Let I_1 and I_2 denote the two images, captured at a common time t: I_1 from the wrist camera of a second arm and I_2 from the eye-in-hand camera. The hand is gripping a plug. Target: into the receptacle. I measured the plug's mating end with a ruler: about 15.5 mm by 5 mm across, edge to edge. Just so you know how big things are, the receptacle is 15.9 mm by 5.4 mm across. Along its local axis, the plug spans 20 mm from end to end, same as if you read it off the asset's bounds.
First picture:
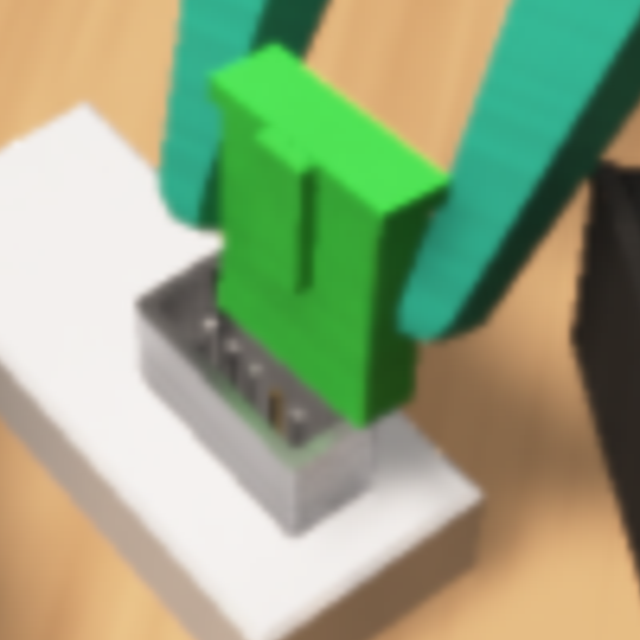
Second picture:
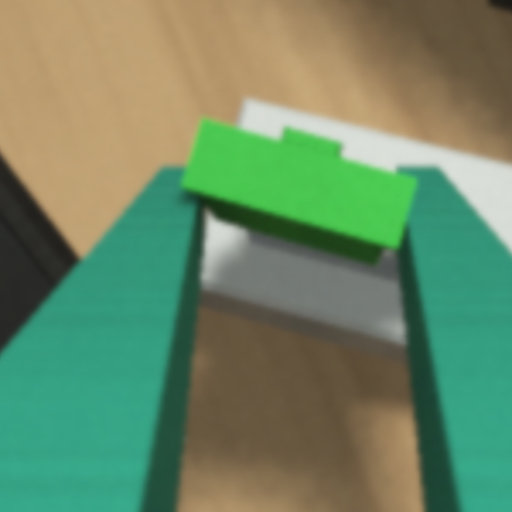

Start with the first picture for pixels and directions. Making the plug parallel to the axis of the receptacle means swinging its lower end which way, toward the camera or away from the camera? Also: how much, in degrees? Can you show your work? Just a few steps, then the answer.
Lower end at x=314, y=353
10 mm back along its center line: x=320, y=242
If it were straight, that would be at x=315, y=261
The difference has a component of 20.6 px away from the camera
At about 12.0 px/mm, that's 20.6 / 12.0 = 1.7 mm
Its tail end leans asin(1.7 / 10) = 10° that way, so its lower end points toward the camera
Answer: away, 10°
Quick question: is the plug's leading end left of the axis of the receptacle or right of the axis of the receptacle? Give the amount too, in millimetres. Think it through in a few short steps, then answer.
Lower end at x=314, y=353, receptacle at x=253, y=356
Gap along the axis ≈ 1.2 mm
Pushed straight in, it lands at x=314, y=363
Its miss has a component of 60.4 px right
Scale that way ≈ 14.56 px/mm
Offset = 60.4 / 14.56 = 4.1 mm
Answer: right, 4.1 mm
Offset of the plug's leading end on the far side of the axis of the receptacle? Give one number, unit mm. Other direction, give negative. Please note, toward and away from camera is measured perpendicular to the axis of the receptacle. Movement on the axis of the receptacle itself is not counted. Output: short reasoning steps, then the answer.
The first picture: lower end at x=314, y=353, receptacle at x=253, y=356
The second picture: lower end at x=301, y=217, receptacle at x=344, y=201
Let g be the gap along the axis, d the offset away from the first picture's camera, and s the offset to the right in the first picture
s ≈ 4.1 mm
In the first picture it looks 0.1 mm out along the axis: 0.59 g + 0.81 d - 0.02 s = 0.1
In the second picture it looks -0.8 mm out along the axis: 0.31 g - 0.85 d - 0.43 s = -0.8
Solving: g = 1.2 mm, d = -0.7 mm
Answer: -0.7
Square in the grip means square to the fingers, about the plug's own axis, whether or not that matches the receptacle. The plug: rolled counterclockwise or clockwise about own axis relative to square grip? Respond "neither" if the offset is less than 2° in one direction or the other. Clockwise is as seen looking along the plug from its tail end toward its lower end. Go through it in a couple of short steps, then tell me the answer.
Across its lower end, its midline runs from x=285, y=368 to x=342, y=338
Square in the fingers, that would run from x=293, y=373 to x=334, y=333
So it's rolled about 16° clockwise
Answer: clockwise
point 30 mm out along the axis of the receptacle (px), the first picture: x=246, y=50
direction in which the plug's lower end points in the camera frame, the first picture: [-0.01, 0.73, 0.68]
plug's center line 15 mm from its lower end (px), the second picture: x=299, y=191
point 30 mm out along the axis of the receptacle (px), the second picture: x=323, y=70
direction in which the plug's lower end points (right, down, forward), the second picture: [0.01, 0.11, 0.99]
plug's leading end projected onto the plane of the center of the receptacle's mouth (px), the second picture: x=302, y=221
